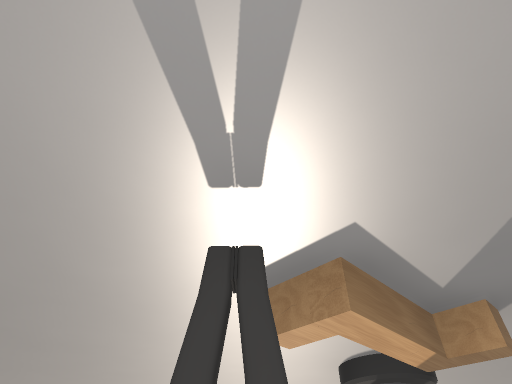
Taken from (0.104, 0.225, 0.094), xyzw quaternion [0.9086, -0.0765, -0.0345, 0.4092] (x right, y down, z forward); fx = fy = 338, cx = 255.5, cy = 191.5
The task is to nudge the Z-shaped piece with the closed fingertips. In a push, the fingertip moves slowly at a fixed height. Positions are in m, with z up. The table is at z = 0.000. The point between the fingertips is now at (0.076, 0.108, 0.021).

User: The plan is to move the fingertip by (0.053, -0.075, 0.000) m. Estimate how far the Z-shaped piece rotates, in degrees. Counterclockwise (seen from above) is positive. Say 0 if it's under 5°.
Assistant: 0
